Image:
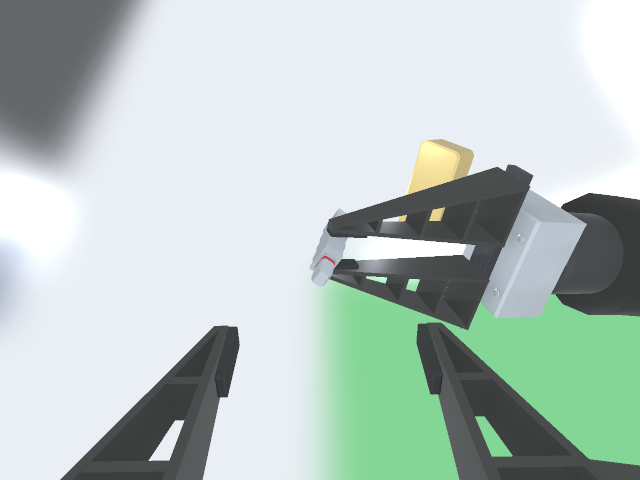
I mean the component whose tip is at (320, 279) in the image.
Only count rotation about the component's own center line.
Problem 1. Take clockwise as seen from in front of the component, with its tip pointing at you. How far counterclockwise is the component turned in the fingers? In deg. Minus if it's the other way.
-21.4
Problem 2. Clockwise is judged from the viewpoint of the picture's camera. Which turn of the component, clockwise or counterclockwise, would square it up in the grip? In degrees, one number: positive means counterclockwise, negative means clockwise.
21.4
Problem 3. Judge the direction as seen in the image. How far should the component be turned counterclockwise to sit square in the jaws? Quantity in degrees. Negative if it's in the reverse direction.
21.4
